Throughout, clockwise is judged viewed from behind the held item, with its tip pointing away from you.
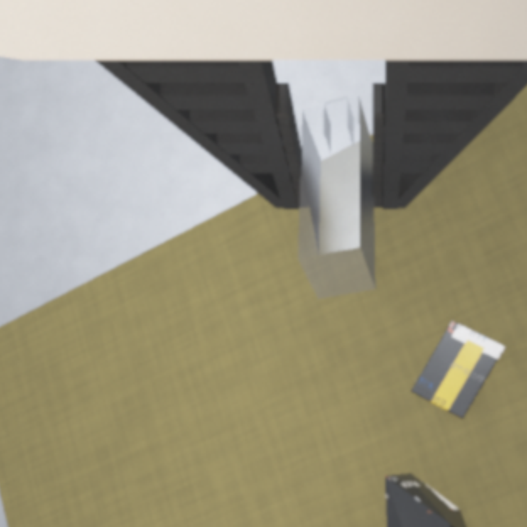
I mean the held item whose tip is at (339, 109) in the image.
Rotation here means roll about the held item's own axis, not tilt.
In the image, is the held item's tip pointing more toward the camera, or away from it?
Away
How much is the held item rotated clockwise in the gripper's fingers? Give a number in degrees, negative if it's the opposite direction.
-14
